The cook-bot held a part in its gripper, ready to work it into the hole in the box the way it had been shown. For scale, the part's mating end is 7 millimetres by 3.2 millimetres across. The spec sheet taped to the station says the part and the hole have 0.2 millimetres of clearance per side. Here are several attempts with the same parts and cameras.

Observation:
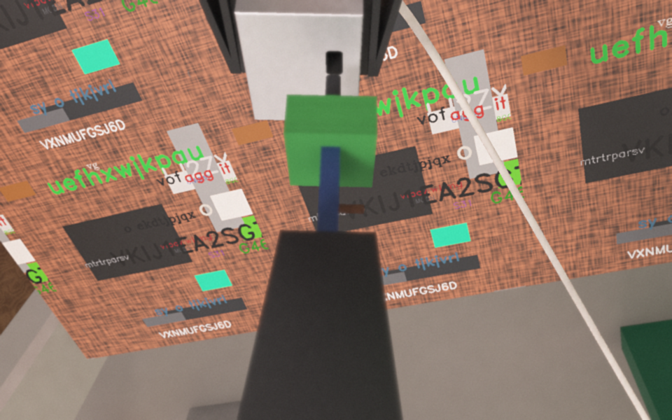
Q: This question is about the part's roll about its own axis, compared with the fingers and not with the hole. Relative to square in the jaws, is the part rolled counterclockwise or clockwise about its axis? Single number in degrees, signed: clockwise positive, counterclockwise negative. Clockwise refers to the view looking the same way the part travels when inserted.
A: 0
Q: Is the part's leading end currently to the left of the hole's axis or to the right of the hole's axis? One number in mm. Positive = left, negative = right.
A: 0.0

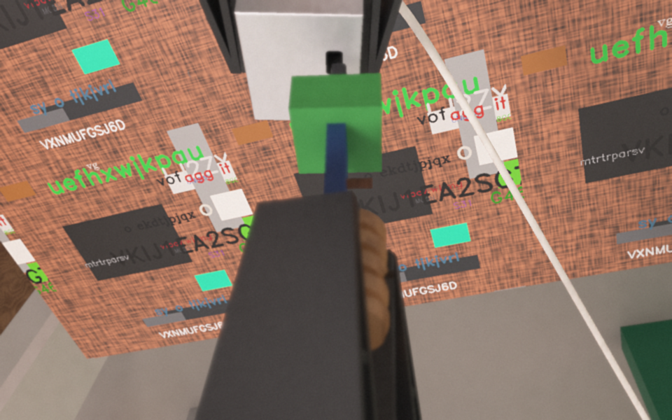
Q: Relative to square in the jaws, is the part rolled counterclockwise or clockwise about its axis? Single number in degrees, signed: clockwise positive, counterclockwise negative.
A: 15
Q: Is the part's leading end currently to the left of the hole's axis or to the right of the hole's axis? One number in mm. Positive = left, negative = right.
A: -1.2

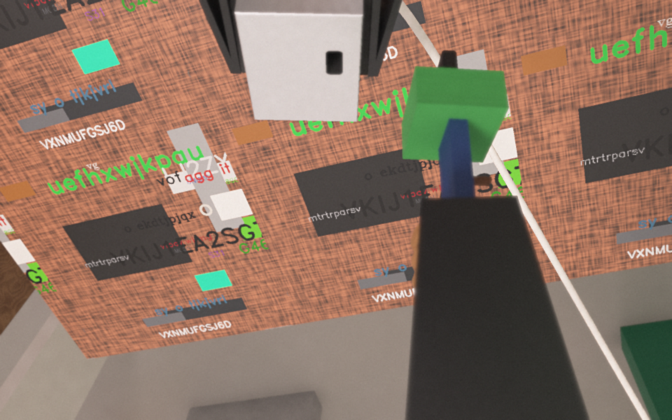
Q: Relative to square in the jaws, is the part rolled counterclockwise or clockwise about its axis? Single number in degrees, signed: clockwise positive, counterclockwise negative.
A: 9
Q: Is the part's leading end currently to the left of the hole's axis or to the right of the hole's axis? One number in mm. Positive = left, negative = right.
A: -24.8

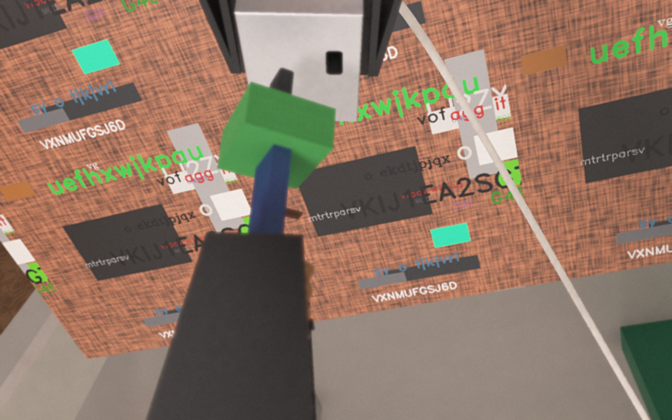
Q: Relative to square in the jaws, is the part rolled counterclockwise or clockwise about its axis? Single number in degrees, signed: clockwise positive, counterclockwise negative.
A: 26
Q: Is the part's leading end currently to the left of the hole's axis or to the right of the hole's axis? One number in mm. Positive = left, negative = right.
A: 11.2

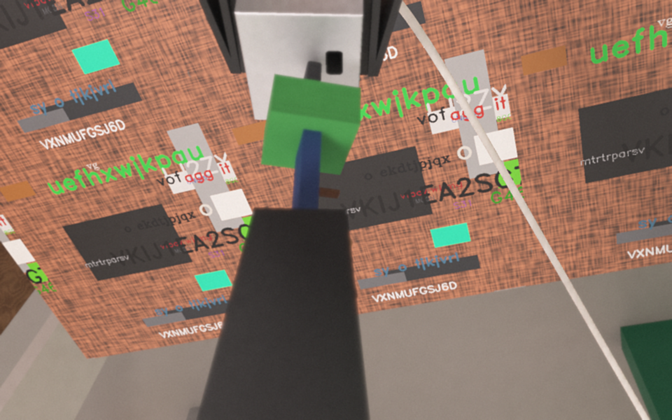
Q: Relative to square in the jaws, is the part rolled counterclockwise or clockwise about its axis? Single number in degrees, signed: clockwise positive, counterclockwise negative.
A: 12
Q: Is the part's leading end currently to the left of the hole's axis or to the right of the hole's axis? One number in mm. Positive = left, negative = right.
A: 4.8

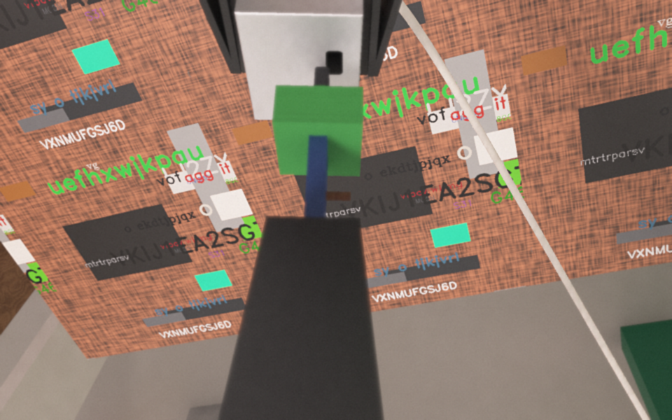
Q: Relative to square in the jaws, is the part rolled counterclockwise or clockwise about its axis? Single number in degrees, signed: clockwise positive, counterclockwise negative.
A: 0
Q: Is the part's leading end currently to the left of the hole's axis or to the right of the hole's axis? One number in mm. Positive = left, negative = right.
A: 2.5

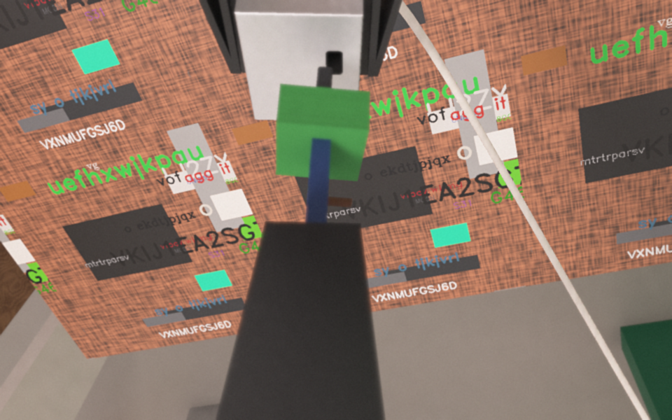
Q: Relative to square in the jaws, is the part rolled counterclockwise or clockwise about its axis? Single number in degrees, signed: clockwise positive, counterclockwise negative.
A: 5
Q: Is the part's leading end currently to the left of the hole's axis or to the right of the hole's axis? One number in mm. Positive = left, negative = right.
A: 2.1

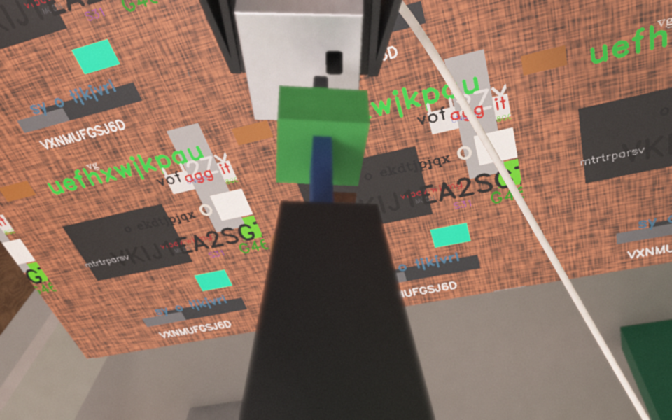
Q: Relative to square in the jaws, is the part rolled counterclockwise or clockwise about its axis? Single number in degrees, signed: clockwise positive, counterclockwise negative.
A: 0
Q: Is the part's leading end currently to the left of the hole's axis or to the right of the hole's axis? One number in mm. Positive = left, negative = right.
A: 3.0
